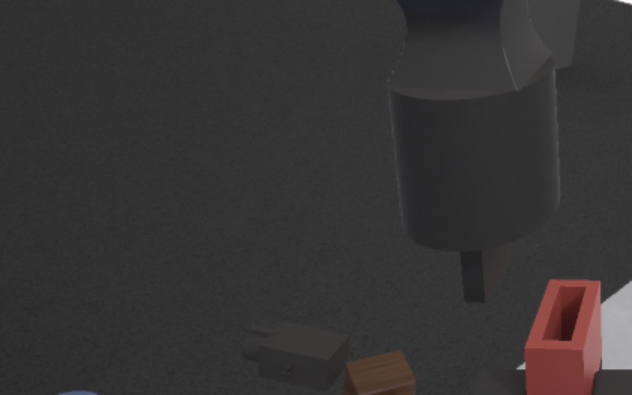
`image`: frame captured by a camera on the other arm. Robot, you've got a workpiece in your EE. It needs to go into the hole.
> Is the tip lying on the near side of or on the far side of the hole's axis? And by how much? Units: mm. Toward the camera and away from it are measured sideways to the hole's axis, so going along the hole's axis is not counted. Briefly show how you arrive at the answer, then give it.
Tip at (489, 278), hole at (565, 311)
Gap along the axis ≈ 3.3 mm
Pushed straight in, it lands at (490, 300)
Its miss has a component of 19.2 px to the far side
Scale that way ≈ 4.01 px/mm
Offset = 19.2 / 4.01 = 4.8 mm
So: 4.8 mm to the far side
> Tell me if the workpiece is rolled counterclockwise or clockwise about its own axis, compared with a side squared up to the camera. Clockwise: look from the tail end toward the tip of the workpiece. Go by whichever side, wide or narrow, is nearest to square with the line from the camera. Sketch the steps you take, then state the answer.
Across its tip, its midline runs from (479, 278) to (498, 279)
Square to the camera, that would run from (479, 280) to (499, 277)
So it's rolled about 20° clockwise
So: Clockwise
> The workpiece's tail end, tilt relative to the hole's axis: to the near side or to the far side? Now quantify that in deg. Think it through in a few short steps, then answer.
Tip at (489, 278)
30 mm back along its center line: (473, 66)
If it were straight, that would be at (476, 63)
The difference has a component of 2.0 px to the near side
At about 1.97 px/mm, that's 2.0 / 1.97 = 1.0 mm
Its tail end leans asin(1.0 / 30) = 2° that way, so its tip points to the far side
So: 2° to the near side
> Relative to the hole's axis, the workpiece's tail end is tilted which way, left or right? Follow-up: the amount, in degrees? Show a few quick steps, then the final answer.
Tip at (489, 278)
30 mm back along its center line: (473, 66)
If it were straight, that would be at (476, 63)
The difference has a component of 2.2 px left
At about 8.22 px/mm, that's 2.2 / 8.22 = 0.3 mm
Its tail end leans asin(0.3 / 30) = 1° that way, so its tip points right
So: 1° left
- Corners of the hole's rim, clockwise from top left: (559, 286), (586, 286), (571, 340), (541, 340)
